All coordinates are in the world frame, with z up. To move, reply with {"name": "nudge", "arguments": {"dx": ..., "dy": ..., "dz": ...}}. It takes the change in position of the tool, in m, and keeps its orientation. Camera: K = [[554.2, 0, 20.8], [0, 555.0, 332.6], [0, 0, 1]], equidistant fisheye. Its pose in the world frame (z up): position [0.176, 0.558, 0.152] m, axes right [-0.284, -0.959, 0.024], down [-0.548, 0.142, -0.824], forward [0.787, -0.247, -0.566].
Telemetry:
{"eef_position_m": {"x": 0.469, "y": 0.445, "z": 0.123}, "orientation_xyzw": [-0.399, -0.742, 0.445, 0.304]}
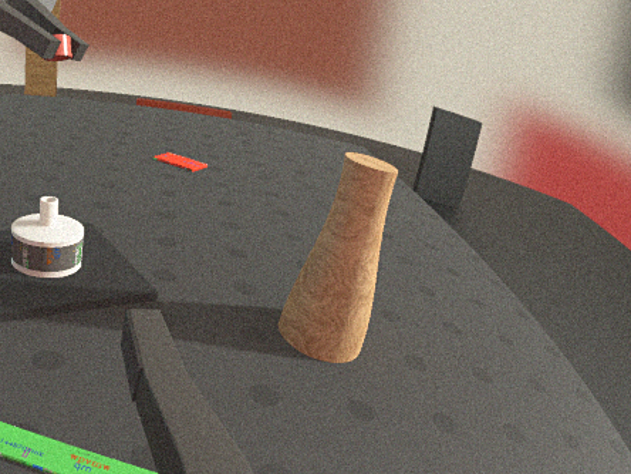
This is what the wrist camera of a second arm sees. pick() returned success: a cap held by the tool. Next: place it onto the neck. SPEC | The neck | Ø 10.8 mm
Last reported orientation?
[-0.399, -0.742, 0.445, 0.304]
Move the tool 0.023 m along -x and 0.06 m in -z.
{"name": "nudge", "arguments": {"dx": -0.023, "dy": 0.000, "dz": -0.060}}
